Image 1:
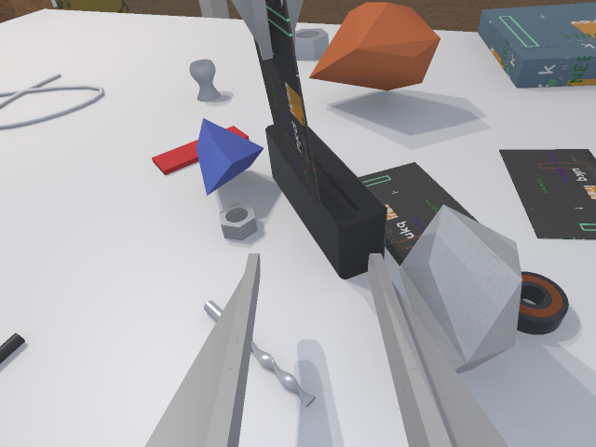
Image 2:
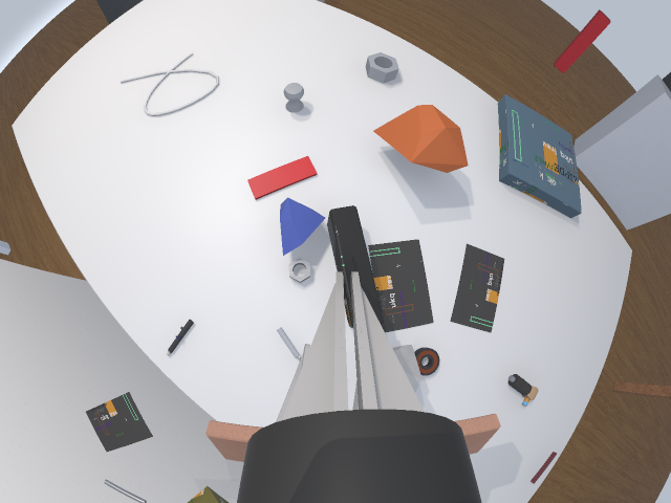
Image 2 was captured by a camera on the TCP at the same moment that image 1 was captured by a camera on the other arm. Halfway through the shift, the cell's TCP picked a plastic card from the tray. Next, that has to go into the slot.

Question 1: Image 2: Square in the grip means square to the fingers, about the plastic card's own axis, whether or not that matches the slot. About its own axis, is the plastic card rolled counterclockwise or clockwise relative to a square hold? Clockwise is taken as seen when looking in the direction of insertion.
Counterclockwise

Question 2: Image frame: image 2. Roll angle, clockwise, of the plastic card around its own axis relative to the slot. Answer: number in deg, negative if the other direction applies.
+1

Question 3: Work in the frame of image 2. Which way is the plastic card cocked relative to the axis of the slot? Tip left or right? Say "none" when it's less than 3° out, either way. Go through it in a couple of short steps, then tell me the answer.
Tip at (341, 288)
50 mm back along its center line: (343, 282)
If it were straight, that would be at (350, 280)
The difference has a component of 6.8 px left
At about 1.58 px/mm, that's 6.8 / 1.58 = 4.3 mm
Its rear end leans asin(4.3 / 50) = 5° that way, so its tip points right
Answer: Right

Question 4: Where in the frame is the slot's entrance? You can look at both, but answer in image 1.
(330, 179)

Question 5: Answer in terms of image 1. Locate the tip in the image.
(299, 178)

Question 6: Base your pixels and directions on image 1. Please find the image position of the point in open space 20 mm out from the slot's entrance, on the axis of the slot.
(329, 143)

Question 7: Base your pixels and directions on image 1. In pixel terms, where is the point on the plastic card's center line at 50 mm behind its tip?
(279, 80)

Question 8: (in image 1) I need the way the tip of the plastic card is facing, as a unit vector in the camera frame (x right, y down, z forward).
[0.17, 0.72, 0.67]

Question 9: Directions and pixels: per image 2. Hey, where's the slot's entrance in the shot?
(360, 288)

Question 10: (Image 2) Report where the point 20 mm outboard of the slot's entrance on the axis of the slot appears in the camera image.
(364, 285)

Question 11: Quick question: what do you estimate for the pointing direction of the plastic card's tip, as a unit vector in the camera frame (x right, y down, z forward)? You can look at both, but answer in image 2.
[0.00, 0.20, 0.98]

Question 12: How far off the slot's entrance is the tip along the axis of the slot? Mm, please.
3.6 mm

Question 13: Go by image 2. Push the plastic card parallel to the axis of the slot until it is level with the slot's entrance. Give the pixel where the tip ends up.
(341, 288)

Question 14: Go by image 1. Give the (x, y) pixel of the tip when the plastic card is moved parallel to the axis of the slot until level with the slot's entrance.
(300, 184)

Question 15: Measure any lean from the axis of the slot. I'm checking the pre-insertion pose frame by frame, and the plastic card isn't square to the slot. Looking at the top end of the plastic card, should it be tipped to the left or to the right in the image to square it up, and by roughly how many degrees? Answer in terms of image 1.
To the right, about 5°

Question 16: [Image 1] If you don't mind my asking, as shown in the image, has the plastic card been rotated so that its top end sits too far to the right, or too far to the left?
Its top end sits 5° too far to the left.

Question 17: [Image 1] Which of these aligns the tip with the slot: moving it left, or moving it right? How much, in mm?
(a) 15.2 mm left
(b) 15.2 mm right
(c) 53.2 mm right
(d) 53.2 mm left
b
